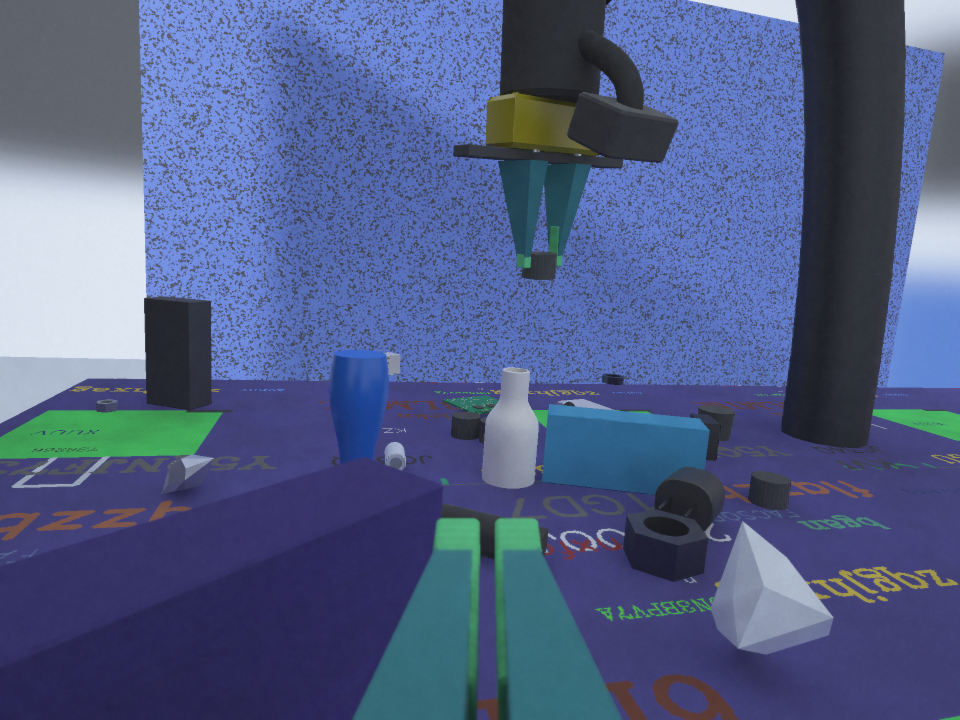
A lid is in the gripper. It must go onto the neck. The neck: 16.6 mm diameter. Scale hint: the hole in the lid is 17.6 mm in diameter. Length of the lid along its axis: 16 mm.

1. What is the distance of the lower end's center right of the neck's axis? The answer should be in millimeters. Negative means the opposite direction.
+10
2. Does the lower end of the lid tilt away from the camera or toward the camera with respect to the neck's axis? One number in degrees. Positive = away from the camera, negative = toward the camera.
+6
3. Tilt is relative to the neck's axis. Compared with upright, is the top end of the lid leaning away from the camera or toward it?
toward
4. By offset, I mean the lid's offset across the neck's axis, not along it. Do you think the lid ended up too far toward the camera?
No
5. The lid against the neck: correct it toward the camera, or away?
toward the camera
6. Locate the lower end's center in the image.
[538, 277]
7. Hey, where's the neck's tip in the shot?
[516, 370]
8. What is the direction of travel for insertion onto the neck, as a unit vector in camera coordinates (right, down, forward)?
[-0.07, 0.99, 0.16]
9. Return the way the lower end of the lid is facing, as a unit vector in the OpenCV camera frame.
[-0.03, 0.96, 0.26]
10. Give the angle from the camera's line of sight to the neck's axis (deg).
80 degrees
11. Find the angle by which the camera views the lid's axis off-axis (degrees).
82 degrees
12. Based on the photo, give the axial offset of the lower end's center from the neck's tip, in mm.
55 mm
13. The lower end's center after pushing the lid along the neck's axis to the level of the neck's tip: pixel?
[532, 361]
